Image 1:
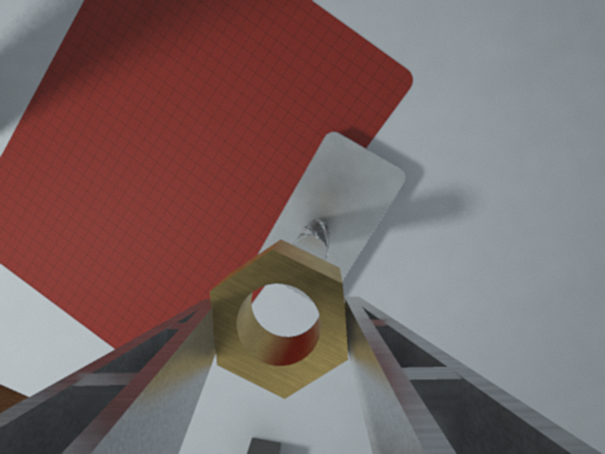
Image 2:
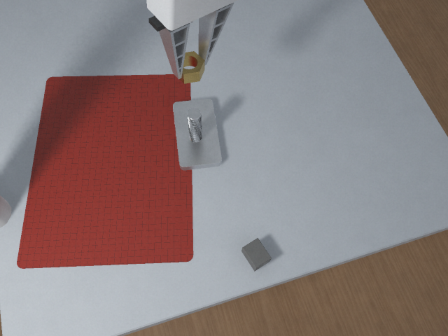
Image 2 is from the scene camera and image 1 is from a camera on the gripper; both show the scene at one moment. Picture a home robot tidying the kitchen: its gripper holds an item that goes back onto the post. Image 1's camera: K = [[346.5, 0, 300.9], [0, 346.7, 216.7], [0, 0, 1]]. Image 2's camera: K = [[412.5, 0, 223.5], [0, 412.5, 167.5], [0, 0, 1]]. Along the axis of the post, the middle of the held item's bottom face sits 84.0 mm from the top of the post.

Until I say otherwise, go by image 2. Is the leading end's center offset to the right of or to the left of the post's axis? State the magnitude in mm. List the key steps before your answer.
Leading end at [189, 72], post at [194, 113]
Gap along the axis ≈ 84.0 mm
Pushed straight on, it lands at [192, 110]
Its miss has a component of 1.6 px to the left
Scale that way ≈ 0.73 px/mm
Offset = 1.6 / 0.73 = 2.2 mm
So: 2.2 mm left

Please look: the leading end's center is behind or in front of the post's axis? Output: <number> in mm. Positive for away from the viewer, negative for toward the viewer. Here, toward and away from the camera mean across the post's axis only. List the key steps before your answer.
Image 2: leading end at [189, 72], post at [194, 113]
Image 1: leading end at [286, 302], post at [308, 253]
Let g be the gap along the axis, d the offset away from image 2's camera, and s the offset to the right in image 2
s ≈ -2.2 mm
In image 2 it looks 48.8 mm out along the axis: 0.54 g + 0.84 d = 48.8
In image 1 it looks 15.5 mm out along the axis: 0.24 g - 0.95 d + 0.22 s = 15.5
Solving: g = 83.7 mm, d = 4.3 mm
So: 4.3

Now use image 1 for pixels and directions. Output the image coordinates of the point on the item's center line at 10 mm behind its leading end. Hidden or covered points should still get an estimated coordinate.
[282, 314]

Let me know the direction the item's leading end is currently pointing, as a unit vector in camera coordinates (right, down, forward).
[0.06, -0.08, 0.99]

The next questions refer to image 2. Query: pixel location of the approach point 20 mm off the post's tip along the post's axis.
[193, 105]

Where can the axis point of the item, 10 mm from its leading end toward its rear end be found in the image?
[189, 66]

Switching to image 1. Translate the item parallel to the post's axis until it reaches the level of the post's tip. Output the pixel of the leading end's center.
[310, 244]
